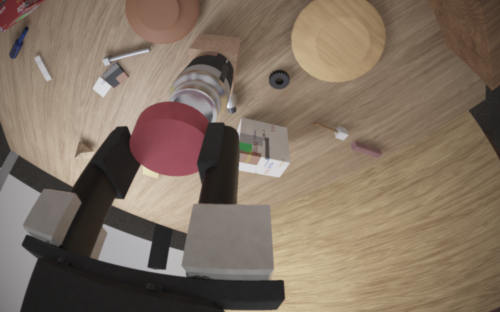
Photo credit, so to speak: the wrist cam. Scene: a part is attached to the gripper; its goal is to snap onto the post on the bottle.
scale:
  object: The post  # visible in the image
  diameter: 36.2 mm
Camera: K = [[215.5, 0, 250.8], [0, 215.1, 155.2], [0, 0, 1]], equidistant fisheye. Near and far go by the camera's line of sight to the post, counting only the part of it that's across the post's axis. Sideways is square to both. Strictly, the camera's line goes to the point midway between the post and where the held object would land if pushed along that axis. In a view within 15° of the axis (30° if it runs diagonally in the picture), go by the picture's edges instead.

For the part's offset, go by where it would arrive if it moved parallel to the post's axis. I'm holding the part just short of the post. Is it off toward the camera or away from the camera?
It's off toward the camera.
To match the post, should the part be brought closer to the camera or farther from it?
Farther
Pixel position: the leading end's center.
(173, 133)
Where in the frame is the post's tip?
(191, 113)
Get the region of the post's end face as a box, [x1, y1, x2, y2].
[166, 90, 216, 134]
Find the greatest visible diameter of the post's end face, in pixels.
51 px
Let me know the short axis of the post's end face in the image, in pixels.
43 px
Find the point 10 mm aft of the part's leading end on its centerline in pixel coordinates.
(170, 146)
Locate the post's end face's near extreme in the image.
(201, 93)
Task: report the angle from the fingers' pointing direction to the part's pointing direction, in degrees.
11°
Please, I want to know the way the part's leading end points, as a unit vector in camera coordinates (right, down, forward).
[-0.10, -0.76, 0.64]
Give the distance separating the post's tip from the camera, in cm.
14.6 cm
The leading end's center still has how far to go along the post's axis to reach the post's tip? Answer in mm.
31 mm
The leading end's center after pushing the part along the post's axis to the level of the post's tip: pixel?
(187, 106)
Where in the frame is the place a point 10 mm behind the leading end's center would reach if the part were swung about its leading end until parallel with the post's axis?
(168, 144)
